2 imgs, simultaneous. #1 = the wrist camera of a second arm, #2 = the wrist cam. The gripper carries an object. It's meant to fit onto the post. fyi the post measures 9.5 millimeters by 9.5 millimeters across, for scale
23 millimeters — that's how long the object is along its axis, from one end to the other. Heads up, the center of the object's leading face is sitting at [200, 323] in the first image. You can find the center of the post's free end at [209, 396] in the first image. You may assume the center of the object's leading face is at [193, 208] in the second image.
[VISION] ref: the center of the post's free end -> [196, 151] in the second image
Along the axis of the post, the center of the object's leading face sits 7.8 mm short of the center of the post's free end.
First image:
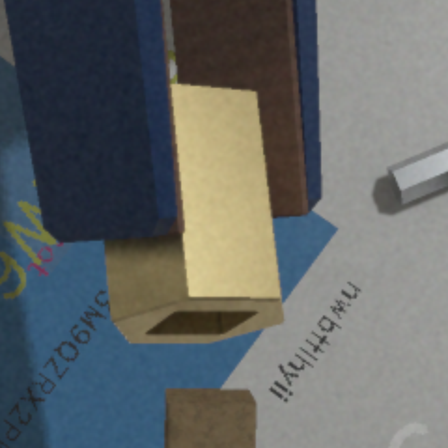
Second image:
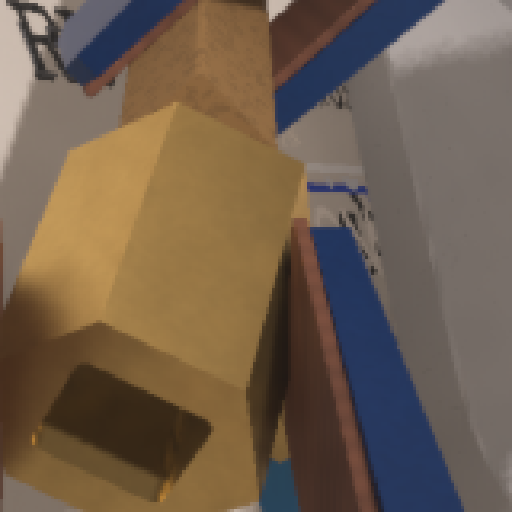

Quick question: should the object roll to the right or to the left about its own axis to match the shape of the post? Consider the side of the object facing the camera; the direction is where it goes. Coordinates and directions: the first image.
Left
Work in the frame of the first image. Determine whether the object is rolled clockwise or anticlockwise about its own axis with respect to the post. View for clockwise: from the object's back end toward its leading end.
Anticlockwise
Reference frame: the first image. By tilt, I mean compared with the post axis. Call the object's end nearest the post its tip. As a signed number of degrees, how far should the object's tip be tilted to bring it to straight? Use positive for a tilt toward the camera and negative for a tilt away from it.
-21°
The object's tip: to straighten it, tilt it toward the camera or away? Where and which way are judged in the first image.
Away, by 21°.
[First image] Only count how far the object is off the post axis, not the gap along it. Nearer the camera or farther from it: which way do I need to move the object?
Nearer the camera.
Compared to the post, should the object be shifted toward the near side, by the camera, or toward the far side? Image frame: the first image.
Toward the near side, 1 mm.
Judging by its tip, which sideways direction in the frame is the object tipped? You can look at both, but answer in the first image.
Right
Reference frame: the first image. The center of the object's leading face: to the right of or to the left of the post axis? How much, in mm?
1 mm left
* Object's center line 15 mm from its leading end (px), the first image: [186, 192]
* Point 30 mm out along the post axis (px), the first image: [215, 112]
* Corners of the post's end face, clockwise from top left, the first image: [165, 388], [248, 389], [257, 404], [167, 403]
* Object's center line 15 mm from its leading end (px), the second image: [148, 347]
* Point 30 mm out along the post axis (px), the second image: [190, 317]
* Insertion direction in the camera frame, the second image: [0.07, -0.31, 0.95]
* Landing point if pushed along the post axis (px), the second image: [195, 170]
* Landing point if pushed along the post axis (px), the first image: [199, 394]
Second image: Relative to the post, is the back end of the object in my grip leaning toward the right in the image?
No
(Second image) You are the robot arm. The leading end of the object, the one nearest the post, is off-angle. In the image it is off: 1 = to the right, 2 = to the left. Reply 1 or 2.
1
